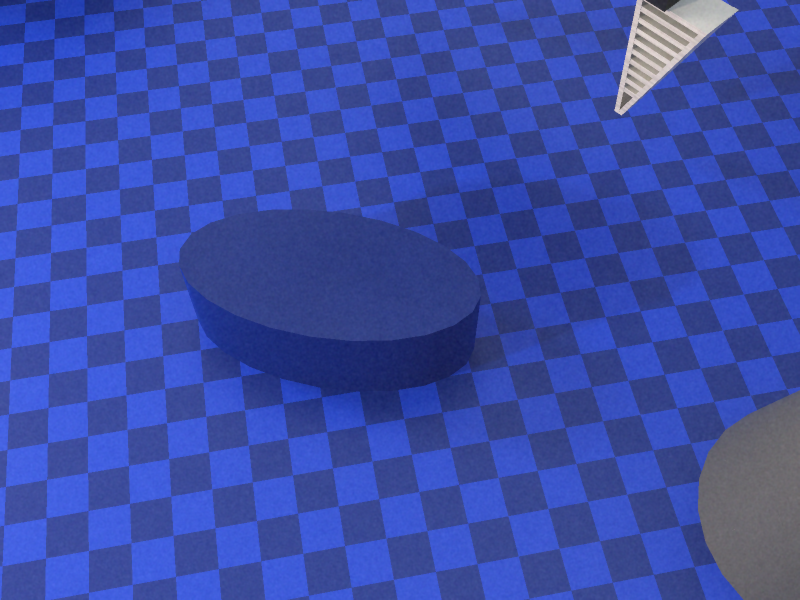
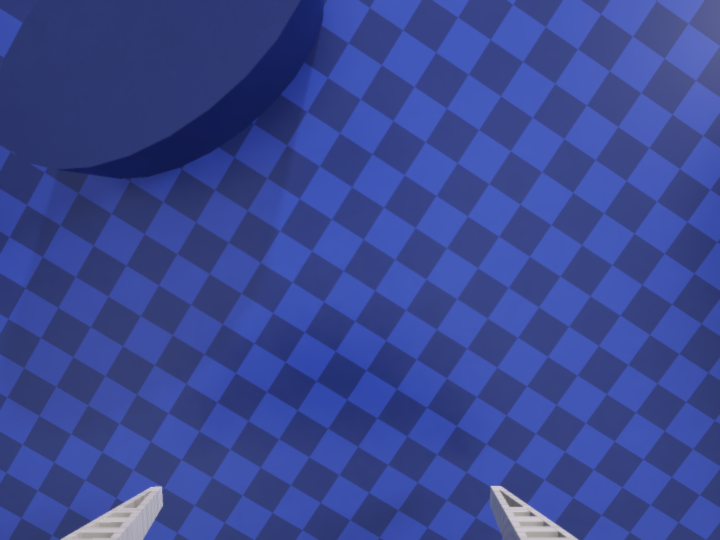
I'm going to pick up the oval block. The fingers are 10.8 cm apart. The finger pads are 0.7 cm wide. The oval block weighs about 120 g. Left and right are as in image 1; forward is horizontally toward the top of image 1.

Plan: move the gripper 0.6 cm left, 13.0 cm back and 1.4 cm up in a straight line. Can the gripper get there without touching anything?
Yes.
